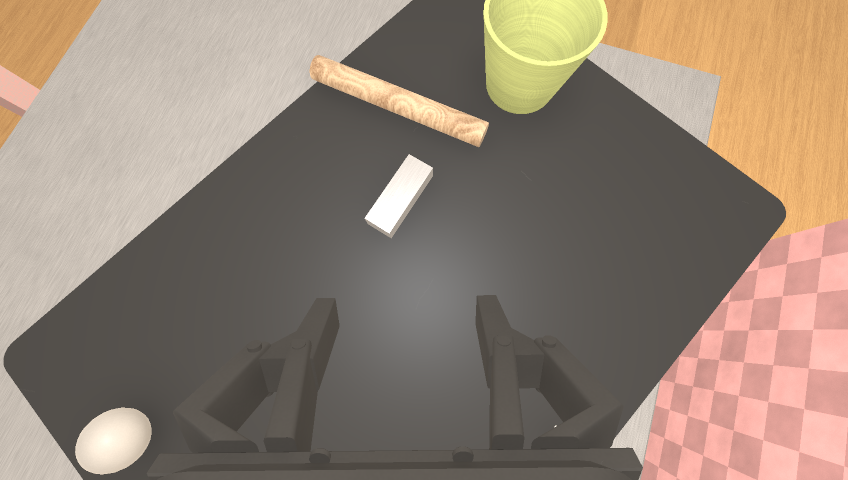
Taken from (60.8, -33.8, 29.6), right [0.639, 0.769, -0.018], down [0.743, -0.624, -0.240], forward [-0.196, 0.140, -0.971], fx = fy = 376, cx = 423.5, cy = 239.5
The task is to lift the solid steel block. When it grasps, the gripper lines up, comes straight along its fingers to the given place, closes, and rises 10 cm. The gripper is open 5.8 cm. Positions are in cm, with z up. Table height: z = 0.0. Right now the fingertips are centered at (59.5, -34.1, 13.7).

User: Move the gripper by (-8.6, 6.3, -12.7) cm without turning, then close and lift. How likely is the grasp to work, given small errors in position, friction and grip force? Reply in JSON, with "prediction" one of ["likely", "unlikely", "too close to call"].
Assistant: {"prediction": "too close to call"}
